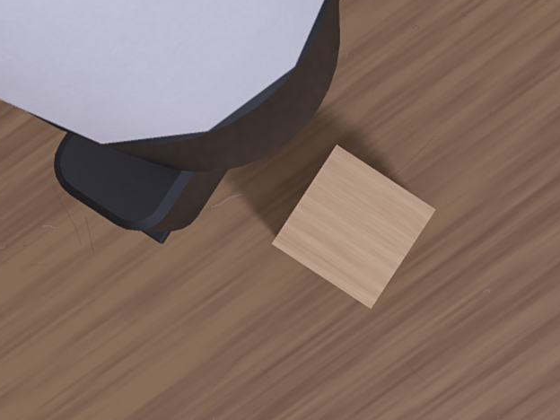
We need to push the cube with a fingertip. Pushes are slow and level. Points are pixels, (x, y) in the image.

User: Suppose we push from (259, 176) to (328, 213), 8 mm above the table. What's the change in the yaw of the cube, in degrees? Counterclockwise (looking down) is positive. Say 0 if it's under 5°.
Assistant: 0
